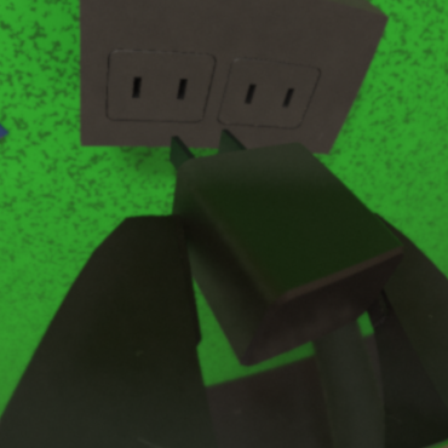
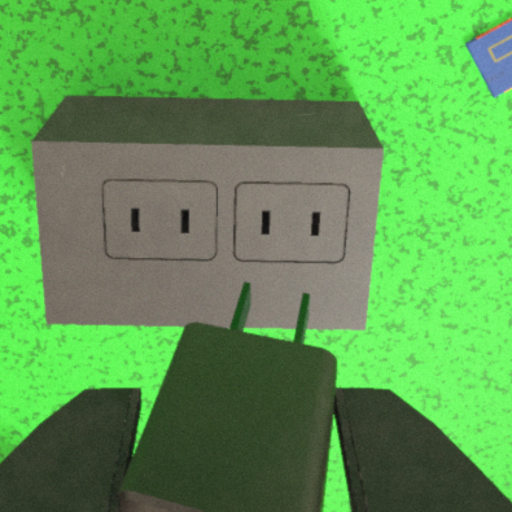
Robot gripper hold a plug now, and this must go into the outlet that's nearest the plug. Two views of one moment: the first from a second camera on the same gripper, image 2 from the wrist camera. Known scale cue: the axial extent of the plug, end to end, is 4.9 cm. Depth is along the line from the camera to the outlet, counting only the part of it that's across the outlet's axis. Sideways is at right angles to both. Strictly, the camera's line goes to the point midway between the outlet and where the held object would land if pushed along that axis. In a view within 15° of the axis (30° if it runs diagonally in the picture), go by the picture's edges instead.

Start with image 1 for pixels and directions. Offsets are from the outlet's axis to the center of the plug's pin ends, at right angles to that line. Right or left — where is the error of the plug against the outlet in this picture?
Right
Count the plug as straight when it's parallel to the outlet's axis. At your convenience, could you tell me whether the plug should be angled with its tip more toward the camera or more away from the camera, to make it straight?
Toward
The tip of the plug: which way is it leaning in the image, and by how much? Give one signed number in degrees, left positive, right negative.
16°
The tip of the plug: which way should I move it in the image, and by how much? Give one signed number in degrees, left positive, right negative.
-16°
